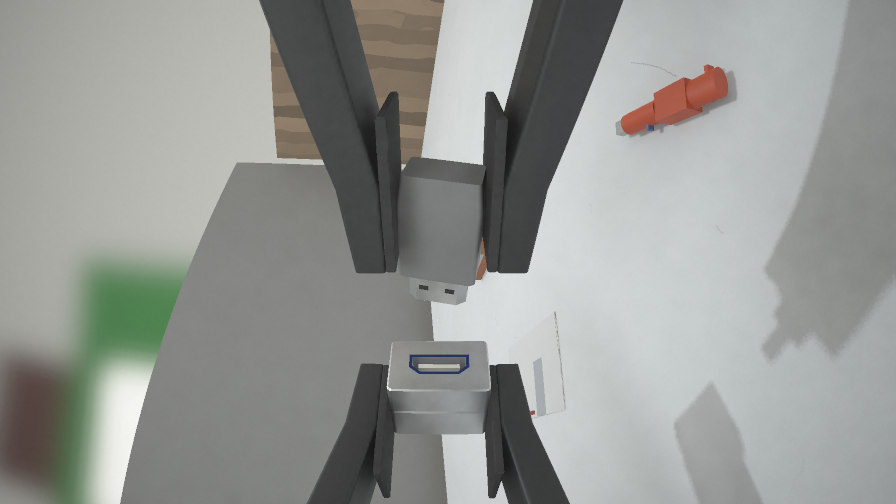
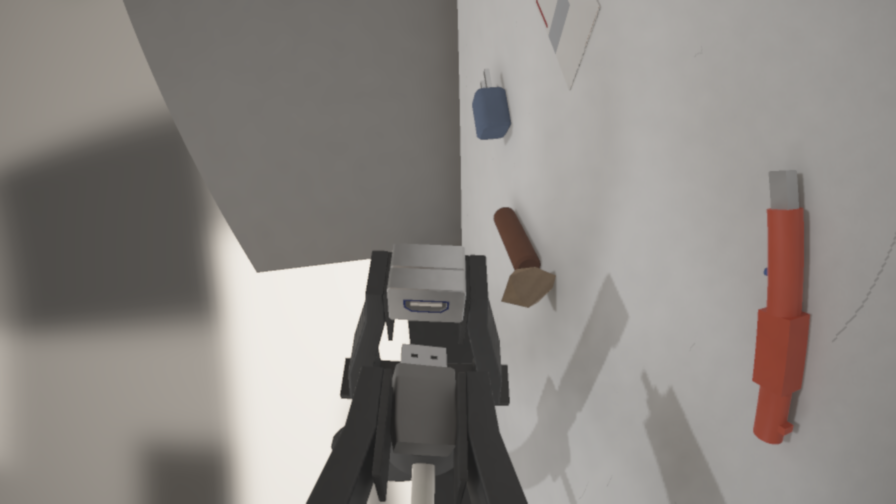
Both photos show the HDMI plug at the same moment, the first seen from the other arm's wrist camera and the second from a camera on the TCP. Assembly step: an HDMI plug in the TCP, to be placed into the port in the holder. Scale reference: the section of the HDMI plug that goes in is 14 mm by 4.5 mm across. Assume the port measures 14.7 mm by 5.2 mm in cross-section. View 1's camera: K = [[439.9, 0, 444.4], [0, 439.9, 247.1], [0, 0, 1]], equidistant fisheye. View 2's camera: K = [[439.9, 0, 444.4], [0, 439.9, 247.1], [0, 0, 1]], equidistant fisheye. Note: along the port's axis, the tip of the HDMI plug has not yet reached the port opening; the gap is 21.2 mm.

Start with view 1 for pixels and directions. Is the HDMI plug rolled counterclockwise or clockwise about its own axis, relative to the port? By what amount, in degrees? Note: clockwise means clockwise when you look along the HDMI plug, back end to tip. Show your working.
Across its tip, its midline runs from (409, 292) to (465, 301)
Matched to the port, that would run from (409, 295) to (466, 297)
So it's rolled about 10° clockwise
Final answer: 10 degrees clockwise
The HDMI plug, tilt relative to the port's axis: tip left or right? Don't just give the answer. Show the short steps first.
Tip at (437, 296)
30 mm back along its center line: (443, 188)
If it were straight, that would be at (436, 187)
The difference has a component of 7.2 px right
At about 4.87 px/mm, that's 7.2 / 4.87 = 1.5 mm
Its back end leans asin(1.5 / 30) = 3° that way, so its tip points left
Final answer: Left
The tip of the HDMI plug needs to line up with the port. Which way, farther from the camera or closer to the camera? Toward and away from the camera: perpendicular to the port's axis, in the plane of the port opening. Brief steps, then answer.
View 1: tip at (437, 296), port at (439, 364)
View 2: tip at (422, 349), port at (426, 306)
Let g be the gap along the axis, d the offset away from view 1's camera, and s the offset to the right in view 1
s ≈ -0.1 mm
In view 1 it looks 16.5 mm out along the axis: 0.63 g + 0.78 d = 16.5
In view 2 it looks 13.7 mm out along the axis: 0.77 g - 0.64 d - 0.03 s = 13.7
Solving: g = 21.2 mm, d = 4.1 mm
Final answer: Closer
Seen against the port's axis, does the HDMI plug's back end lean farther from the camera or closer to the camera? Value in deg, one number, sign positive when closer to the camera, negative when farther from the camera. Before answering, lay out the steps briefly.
If it were straight, the HDMI plug would be seen about 48° from end-on
It's seen about 48° from end-on
Its back end leans 48 - 48 = 0°
Final answer: 0
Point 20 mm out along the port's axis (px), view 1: (438, 311)
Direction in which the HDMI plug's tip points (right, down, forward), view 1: [-0.05, 0.81, 0.59]
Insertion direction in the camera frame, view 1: [0.00, 0.81, 0.59]
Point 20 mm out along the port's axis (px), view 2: (423, 353)
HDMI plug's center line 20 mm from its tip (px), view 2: (423, 405)
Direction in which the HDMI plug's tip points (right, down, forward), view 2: [-0.03, -0.68, 0.73]
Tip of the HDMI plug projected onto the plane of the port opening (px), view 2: (425, 298)
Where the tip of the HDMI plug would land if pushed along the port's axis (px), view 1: (438, 352)
